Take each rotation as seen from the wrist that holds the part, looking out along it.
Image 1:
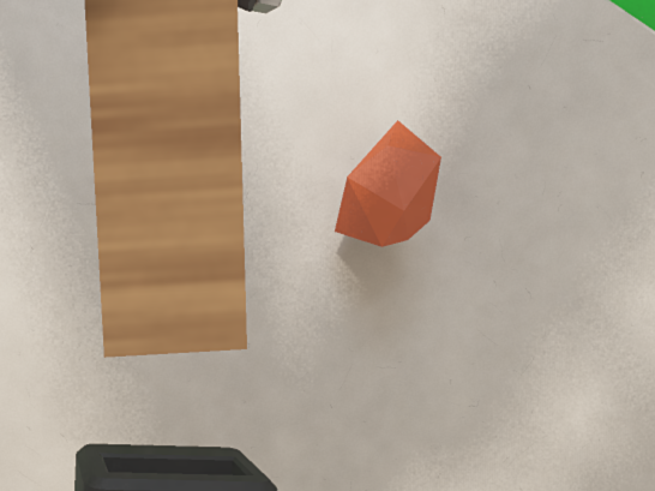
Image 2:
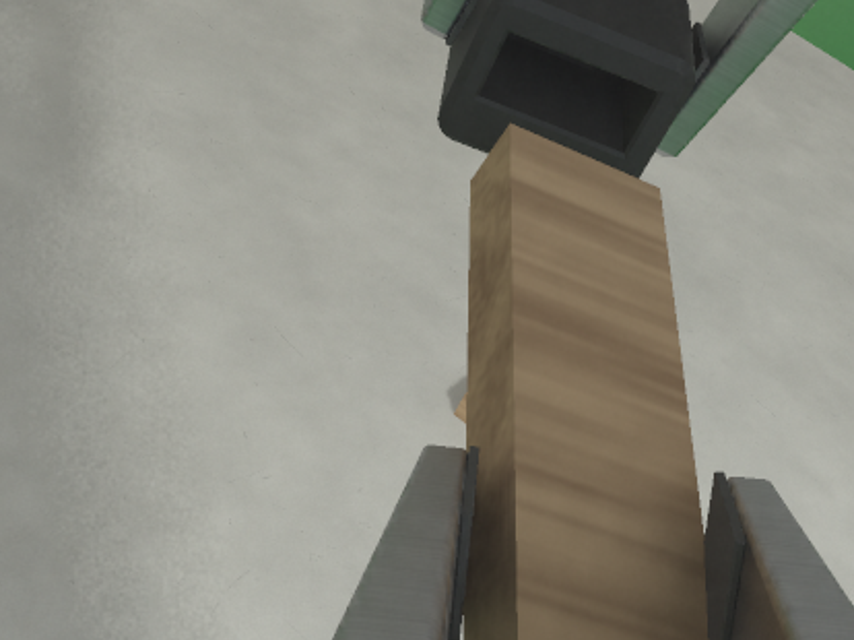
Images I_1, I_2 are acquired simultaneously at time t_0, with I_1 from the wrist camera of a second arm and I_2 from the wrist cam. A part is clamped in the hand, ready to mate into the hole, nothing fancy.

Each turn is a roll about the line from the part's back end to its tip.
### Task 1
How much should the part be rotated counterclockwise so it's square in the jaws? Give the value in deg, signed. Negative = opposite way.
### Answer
25
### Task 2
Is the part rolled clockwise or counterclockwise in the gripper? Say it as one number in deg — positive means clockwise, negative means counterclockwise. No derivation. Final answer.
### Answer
25
